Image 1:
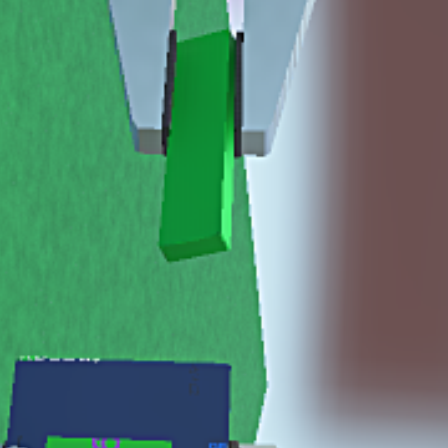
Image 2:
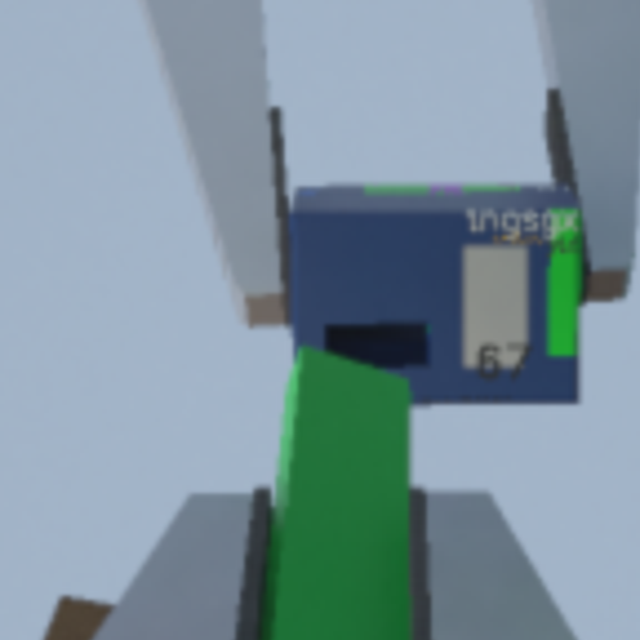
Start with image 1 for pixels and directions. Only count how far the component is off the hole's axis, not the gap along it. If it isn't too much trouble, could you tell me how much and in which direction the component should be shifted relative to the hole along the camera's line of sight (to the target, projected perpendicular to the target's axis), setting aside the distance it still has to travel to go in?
3.3 mm away from the camera

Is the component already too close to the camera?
Yes

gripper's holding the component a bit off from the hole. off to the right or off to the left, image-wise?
to the right

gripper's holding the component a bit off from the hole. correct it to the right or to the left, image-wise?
to the left

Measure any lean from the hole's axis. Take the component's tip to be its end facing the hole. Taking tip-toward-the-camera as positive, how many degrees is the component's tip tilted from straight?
11 degrees

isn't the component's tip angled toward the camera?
yes
